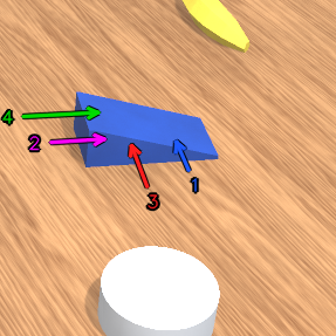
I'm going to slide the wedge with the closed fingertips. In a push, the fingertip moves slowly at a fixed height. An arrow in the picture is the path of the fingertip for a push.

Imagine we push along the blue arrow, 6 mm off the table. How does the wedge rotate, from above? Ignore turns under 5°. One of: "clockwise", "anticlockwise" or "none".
anticlockwise
